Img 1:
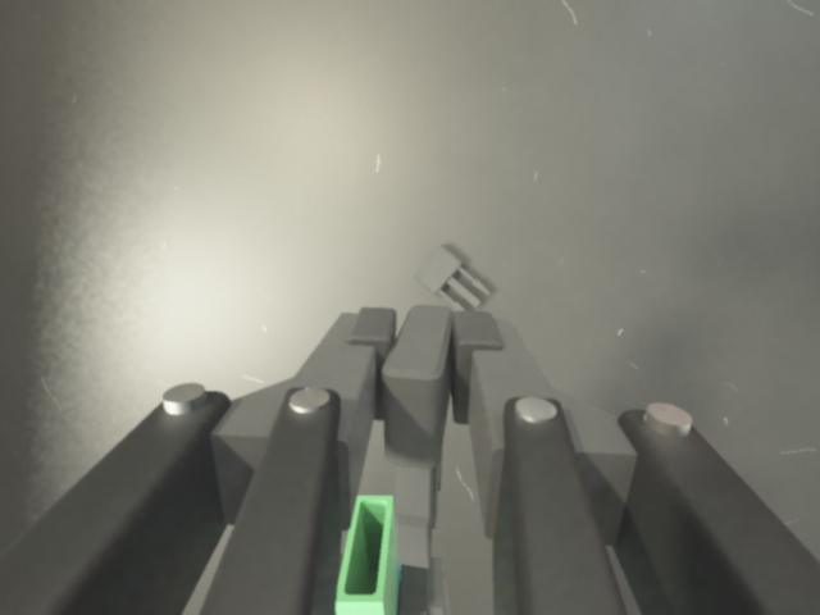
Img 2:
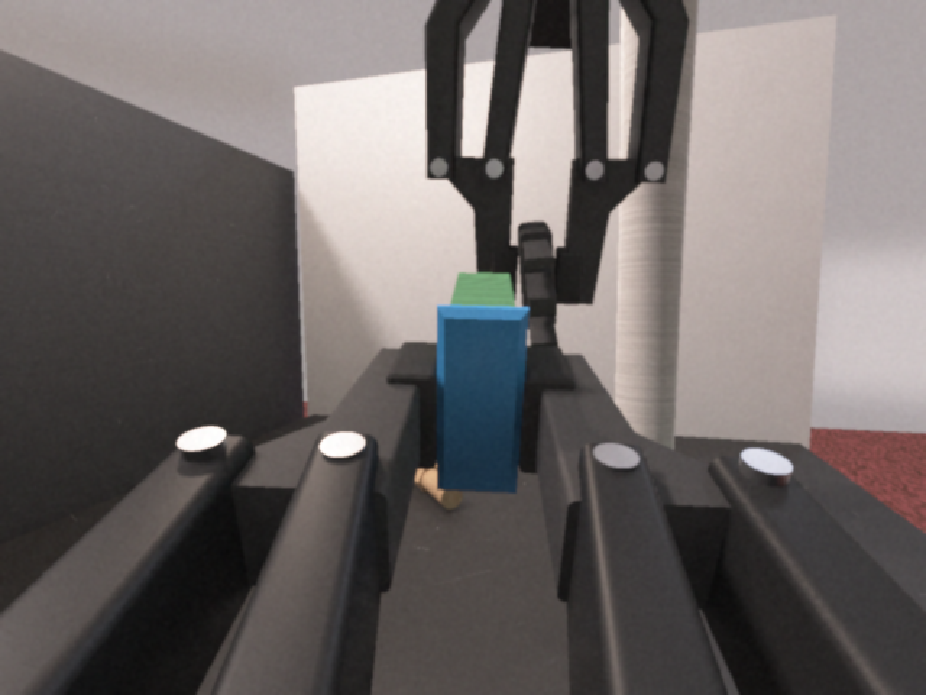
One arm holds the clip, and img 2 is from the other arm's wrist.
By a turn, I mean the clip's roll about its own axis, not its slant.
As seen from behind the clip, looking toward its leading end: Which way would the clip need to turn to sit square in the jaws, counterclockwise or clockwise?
Counterclockwise
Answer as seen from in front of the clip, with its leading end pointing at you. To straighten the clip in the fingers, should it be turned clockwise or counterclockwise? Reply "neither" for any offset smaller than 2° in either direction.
Clockwise
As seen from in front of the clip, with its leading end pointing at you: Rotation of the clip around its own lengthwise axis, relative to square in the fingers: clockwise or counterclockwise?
Counterclockwise
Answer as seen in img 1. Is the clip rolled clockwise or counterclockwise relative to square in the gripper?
Clockwise
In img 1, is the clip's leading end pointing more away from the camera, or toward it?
Away
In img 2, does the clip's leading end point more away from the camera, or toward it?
Toward
